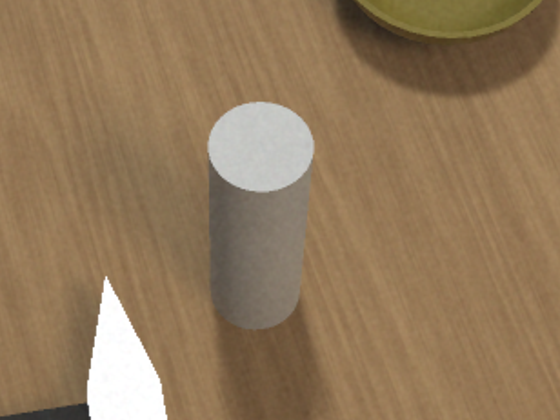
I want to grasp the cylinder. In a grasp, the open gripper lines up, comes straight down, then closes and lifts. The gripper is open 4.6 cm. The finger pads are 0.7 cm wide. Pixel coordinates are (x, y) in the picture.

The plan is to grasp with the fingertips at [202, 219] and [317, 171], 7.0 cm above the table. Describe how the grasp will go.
It's held firmly, and lifts cleanly.
